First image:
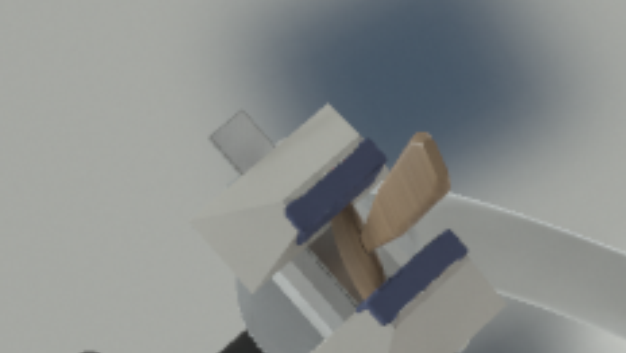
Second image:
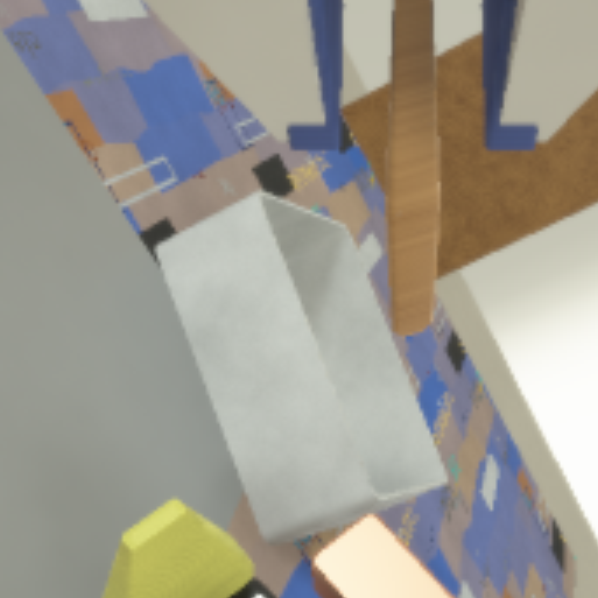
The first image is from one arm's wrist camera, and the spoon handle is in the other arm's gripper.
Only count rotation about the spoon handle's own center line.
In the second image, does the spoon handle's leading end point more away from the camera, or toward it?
Away
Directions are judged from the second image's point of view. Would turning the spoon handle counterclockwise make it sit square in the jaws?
No
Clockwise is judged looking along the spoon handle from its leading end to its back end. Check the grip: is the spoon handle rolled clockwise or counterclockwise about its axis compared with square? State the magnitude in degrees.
18° clockwise
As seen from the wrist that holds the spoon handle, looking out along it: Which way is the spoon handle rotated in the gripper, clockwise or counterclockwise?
Counterclockwise
